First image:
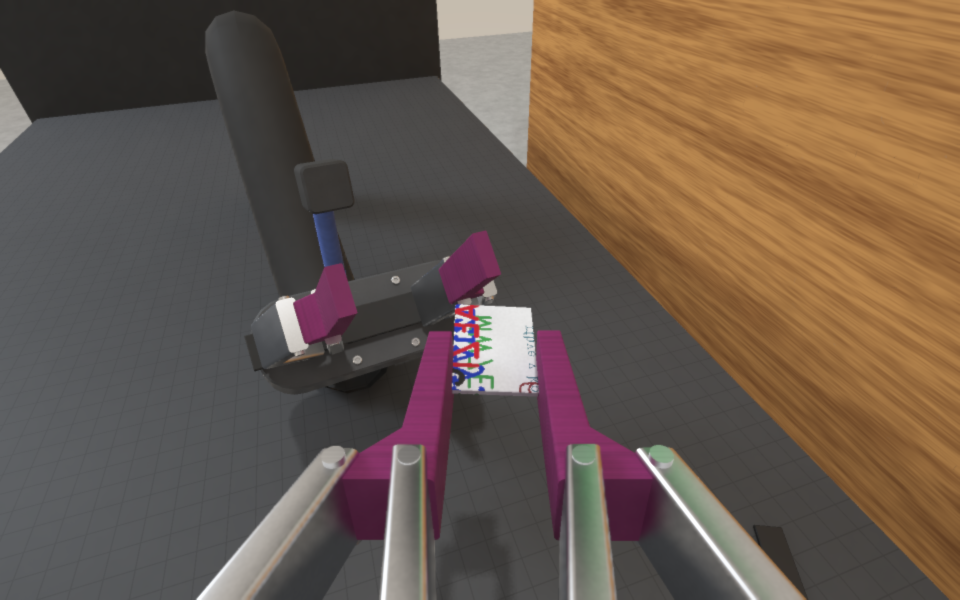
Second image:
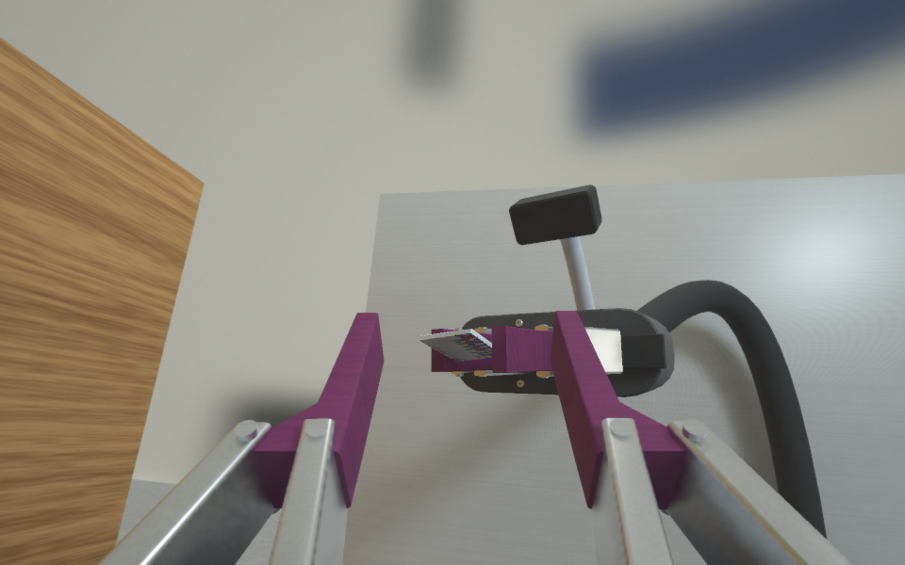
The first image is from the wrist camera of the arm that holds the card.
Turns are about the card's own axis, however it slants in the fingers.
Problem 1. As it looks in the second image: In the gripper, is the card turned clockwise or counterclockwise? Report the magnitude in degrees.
Counterclockwise, 6°
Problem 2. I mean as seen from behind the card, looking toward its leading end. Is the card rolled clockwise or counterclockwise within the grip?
Clockwise
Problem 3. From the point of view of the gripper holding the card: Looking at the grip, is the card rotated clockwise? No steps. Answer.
Yes
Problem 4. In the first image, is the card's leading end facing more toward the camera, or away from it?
Away
